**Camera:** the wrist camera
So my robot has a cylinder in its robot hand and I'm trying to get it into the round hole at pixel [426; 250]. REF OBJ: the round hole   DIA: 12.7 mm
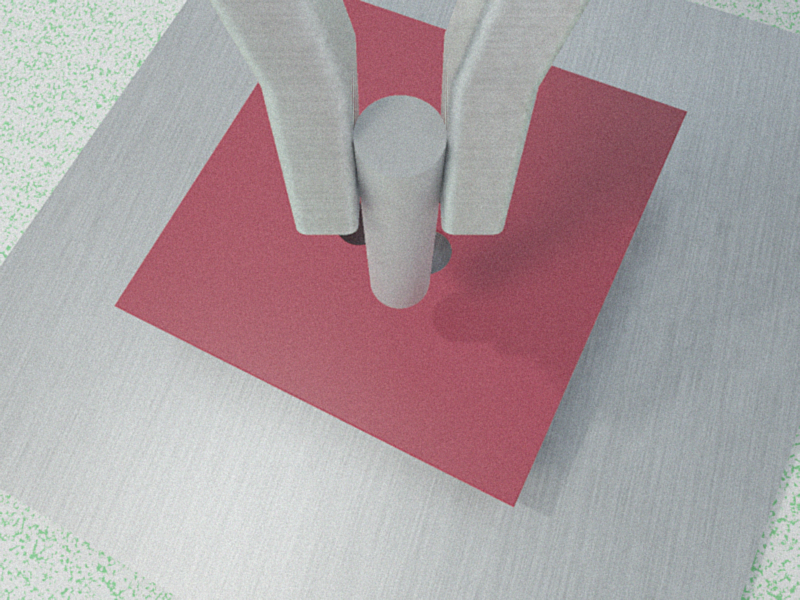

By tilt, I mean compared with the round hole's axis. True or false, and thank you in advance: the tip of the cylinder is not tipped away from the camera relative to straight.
False

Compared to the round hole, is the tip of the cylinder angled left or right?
Left.

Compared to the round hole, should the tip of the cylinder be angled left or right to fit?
Right.

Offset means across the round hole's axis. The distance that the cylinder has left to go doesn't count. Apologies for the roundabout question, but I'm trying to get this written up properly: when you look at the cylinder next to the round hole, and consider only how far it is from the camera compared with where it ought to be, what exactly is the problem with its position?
It's too close to the camera

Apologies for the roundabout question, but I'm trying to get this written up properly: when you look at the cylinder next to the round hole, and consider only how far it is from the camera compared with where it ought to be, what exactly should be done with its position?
Move it farther from the camera

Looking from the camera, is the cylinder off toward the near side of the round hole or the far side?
Near side

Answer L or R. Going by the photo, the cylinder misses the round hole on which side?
L

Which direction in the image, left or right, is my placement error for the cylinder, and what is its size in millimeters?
Left, 7 mm
